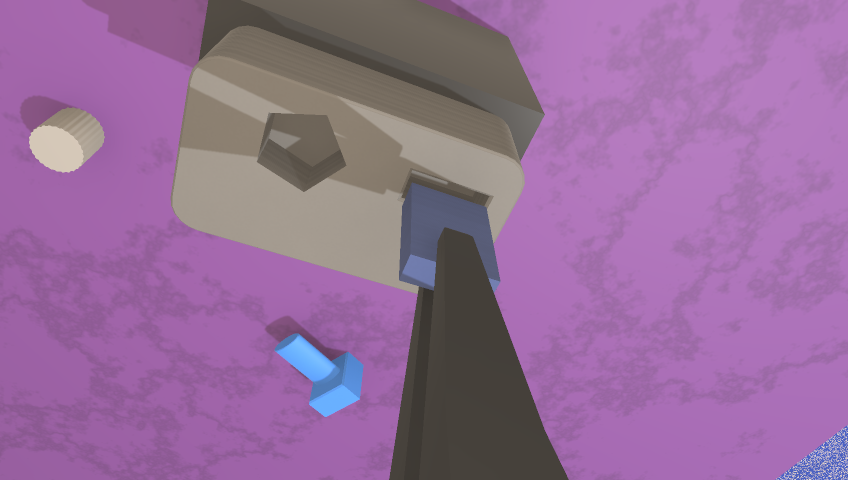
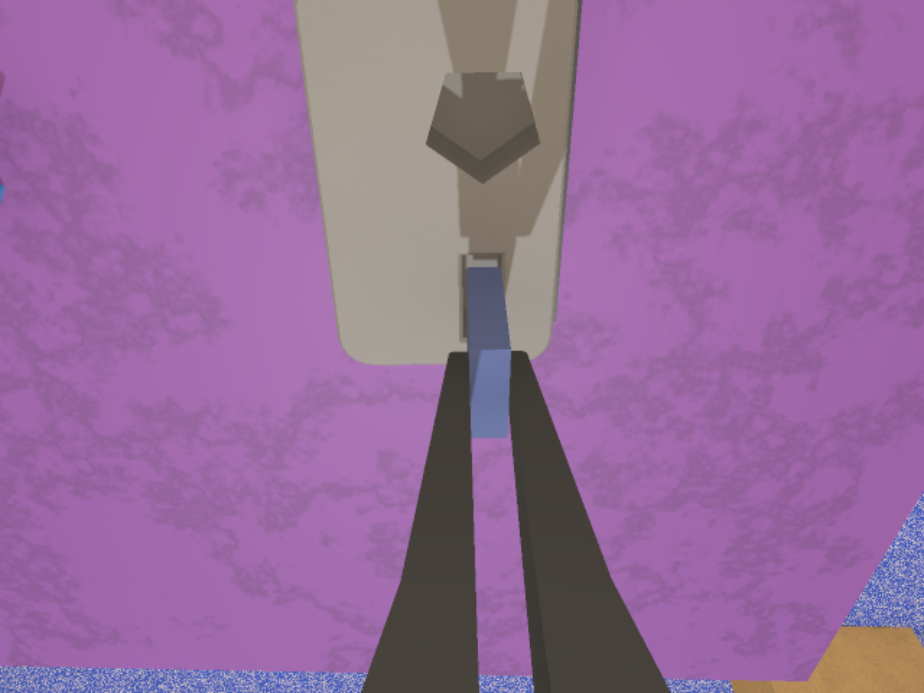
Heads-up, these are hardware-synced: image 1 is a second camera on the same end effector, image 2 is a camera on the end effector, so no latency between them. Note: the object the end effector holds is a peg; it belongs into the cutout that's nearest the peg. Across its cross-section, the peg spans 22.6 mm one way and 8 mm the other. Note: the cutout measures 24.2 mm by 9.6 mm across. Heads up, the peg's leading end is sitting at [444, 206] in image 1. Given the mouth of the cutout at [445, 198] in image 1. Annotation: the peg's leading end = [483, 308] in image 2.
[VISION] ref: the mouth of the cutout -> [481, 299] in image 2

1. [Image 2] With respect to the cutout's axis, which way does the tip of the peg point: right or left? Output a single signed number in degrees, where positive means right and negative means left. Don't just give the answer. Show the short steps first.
Tip at [483, 308]
30 mm back along its center line: [488, 383]
If it were straight, that would be at [488, 383]
The difference has a component of 0.0 px left
At about 4.84 px/mm, that's 0.0 / 4.84 = 0.0 mm
Its rear end leans asin(0.0 / 30) = 0° that way
Final answer: 0
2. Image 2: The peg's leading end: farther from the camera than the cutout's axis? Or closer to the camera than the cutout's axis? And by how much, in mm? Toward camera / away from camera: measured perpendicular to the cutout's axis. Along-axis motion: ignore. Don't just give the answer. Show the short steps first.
Image 2: tip at [483, 308], cutout at [481, 299]
Image 1: tip at [444, 206], cutout at [445, 198]
Let g be the gap along the axis, d the offset away from image 2's camera, and s the offset to the right in image 2
s ≈ 0.3 mm
In image 2 it looks 2.2 mm out along the axis: 0.5 g + 0.86 d = 2.2
In image 1 it looks -0.5 mm across the axis (right is positive): 0.93 d + 0.38 s = -0.5
Solving: g = 5.5 mm, d = -0.7 mm
Final answer: 0.7 mm closer
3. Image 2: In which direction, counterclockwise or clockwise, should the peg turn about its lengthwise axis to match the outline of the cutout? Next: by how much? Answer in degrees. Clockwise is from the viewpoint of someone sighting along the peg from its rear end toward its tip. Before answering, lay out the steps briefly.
Across its tip, its midline runs from [467, 308] to [500, 308]
Matched to the cutout, that would run from [467, 308] to [500, 308]
So it's rolled about 0°
Final answer: 0°
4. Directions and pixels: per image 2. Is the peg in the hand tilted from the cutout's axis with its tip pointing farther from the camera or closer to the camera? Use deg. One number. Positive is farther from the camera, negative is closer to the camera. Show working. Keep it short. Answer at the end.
If it were straight, the peg would be seen about 31° from end-on
It's seen about 31° from end-on
Its rear end leans 31 - 31 = 0°
Final answer: 0
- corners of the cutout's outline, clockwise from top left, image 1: [412, 171], [489, 197], [476, 223], [401, 199]
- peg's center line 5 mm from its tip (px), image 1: [445, 215]
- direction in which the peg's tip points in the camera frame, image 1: [-0.01, -0.56, 0.83]
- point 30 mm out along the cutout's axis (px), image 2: [486, 370]
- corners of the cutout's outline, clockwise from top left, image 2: [462, 256], [501, 255], [499, 339], [462, 340]
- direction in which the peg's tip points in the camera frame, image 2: [-0.01, -0.56, 0.83]
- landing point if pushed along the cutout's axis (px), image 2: [482, 297]
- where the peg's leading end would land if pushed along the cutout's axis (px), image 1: [443, 196]
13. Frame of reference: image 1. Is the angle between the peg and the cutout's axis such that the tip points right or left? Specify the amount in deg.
0°
